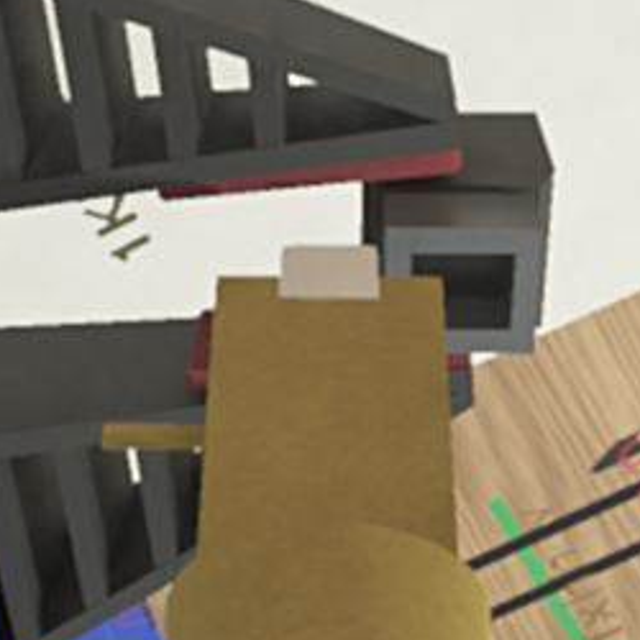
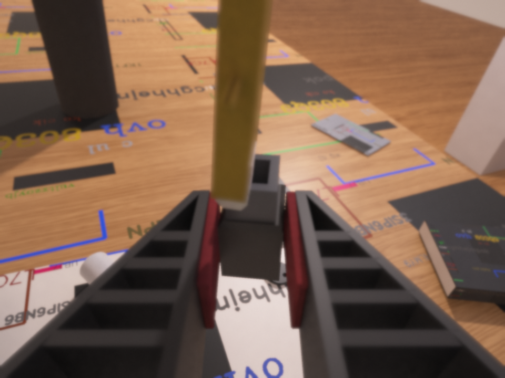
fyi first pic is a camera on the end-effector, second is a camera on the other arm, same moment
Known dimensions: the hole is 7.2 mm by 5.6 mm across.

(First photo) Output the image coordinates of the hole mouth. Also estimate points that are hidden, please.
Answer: [461, 292]
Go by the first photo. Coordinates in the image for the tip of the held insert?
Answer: [328, 264]
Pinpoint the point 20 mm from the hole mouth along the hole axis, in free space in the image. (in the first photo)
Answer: [480, 415]
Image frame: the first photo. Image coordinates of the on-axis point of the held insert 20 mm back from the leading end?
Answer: [328, 413]
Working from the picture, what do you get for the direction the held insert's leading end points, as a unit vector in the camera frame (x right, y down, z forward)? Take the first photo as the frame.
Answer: [0.01, -0.64, 0.77]
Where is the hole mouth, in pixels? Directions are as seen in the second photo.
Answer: [253, 170]
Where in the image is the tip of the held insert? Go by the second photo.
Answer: [233, 200]
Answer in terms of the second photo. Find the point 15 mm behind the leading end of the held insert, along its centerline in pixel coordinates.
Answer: [240, 116]
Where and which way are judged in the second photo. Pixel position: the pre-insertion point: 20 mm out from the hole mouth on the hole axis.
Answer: [254, 59]
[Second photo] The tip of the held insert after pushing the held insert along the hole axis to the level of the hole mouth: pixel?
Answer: [233, 204]
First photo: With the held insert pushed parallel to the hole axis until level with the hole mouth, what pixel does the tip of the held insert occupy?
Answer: [328, 259]
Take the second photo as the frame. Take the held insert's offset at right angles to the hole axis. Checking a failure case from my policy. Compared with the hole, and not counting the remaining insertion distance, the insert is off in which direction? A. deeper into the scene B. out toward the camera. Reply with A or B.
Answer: B
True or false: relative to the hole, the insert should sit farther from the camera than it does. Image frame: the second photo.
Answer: True
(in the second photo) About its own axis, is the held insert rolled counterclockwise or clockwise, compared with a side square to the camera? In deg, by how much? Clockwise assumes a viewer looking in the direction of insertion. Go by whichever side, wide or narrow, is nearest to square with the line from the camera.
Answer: 6 deg clockwise
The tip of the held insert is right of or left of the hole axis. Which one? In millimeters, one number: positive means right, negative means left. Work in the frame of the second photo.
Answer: -3.5
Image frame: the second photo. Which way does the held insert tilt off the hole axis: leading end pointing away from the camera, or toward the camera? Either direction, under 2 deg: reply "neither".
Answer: neither
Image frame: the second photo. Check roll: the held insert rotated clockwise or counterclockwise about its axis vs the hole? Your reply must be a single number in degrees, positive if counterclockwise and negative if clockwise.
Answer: 0
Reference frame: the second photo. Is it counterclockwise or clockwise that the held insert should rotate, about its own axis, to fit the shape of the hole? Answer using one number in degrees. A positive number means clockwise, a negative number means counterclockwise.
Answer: 0
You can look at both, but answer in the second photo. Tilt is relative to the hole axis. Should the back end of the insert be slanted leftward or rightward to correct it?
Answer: It should be slanted leftward.
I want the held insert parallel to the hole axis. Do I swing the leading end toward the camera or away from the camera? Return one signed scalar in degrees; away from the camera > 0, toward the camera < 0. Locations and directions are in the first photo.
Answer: 5
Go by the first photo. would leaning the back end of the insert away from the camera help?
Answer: no
